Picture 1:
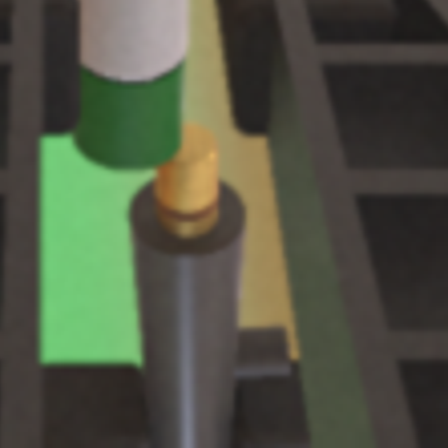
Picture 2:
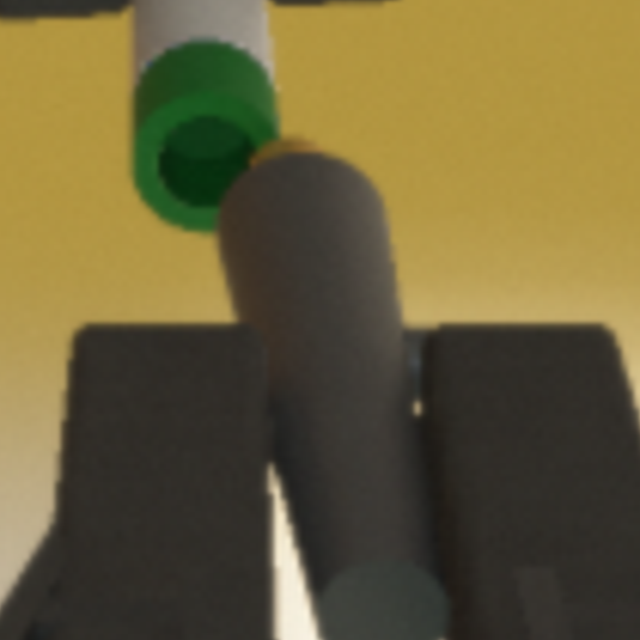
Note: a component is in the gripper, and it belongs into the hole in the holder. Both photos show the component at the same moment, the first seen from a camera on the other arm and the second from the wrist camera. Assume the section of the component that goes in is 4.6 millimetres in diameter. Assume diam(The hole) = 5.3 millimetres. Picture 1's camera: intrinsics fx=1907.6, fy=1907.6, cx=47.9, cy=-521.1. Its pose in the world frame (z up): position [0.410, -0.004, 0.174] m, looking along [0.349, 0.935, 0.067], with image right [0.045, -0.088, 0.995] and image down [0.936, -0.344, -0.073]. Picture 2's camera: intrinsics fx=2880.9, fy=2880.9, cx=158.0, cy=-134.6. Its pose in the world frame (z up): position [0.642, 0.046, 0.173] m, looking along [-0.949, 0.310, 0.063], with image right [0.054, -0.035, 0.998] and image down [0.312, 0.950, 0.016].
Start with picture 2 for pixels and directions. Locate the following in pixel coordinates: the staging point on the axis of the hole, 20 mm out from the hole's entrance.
(217, 342)
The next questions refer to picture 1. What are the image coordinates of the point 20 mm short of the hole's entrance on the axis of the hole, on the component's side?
(123, 349)
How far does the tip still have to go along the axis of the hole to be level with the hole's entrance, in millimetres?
1.1 mm
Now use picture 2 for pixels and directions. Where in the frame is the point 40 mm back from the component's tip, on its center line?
(381, 613)
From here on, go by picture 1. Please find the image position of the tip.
(186, 143)
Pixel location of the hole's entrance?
(127, 133)
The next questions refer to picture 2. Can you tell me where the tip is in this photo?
(289, 175)
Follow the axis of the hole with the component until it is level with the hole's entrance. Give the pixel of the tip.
(288, 166)
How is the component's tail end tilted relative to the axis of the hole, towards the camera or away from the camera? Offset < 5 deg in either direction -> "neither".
neither
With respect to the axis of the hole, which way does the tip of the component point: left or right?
left
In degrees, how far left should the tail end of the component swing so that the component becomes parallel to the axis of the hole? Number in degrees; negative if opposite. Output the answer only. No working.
2
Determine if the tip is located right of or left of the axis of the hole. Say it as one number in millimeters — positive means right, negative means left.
4.3
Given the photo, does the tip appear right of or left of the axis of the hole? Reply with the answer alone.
right
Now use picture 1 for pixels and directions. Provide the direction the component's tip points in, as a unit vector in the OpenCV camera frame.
[-0.04, -0.93, -0.37]
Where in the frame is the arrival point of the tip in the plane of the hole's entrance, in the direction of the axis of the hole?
(186, 130)
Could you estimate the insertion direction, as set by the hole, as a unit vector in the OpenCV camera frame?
[0.00, -0.94, -0.35]
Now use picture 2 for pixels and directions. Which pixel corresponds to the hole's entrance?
(207, 163)
